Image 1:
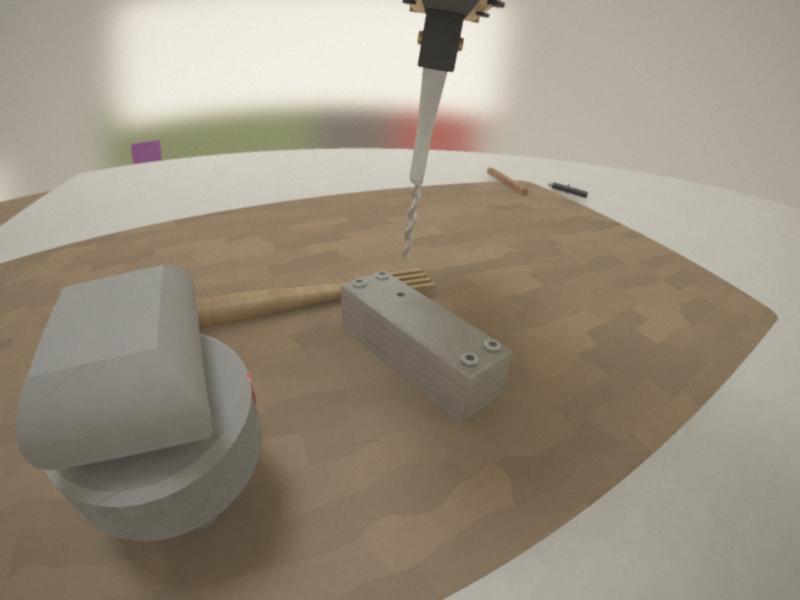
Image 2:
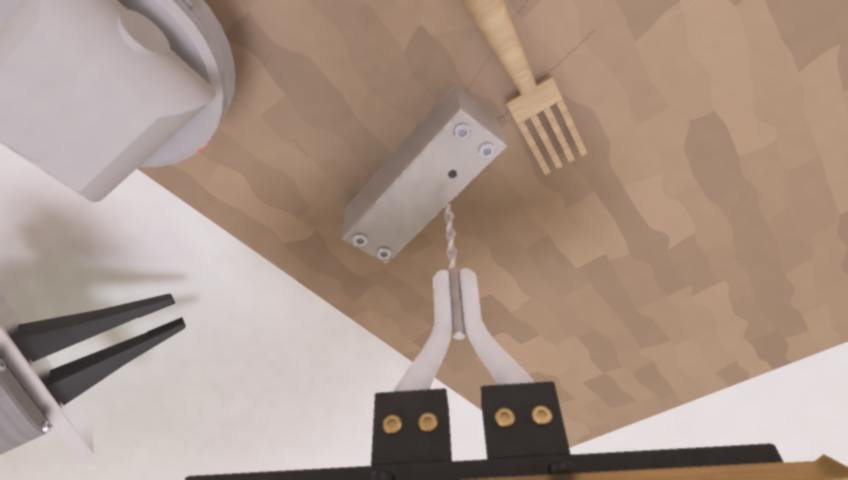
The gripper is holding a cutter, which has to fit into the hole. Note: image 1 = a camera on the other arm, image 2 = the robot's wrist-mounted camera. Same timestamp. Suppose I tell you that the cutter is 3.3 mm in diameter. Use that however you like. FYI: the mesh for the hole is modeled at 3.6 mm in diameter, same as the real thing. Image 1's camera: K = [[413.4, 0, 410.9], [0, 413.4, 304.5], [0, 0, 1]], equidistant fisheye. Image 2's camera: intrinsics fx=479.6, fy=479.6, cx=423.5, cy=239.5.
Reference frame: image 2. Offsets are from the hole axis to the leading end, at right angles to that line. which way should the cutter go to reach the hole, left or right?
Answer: right
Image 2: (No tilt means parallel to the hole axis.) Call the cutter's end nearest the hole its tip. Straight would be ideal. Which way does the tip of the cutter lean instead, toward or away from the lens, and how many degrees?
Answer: Toward the lens, 5°
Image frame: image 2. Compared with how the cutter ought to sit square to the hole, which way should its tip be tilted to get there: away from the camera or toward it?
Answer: Away from the camera
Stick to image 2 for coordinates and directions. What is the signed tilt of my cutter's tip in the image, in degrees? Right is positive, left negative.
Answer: 3°
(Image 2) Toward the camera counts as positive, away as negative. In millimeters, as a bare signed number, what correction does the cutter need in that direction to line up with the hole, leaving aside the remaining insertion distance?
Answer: 0.7
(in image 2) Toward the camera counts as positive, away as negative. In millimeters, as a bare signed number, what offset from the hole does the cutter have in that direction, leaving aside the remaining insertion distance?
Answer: -0.7
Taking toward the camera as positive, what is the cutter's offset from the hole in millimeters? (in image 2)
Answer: -0.7 mm
